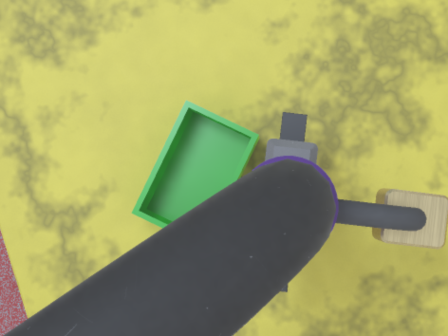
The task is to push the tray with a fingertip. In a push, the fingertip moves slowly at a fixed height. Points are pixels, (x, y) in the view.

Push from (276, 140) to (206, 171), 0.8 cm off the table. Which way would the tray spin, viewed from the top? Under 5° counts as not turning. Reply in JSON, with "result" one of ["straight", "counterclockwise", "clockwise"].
{"result": "counterclockwise"}
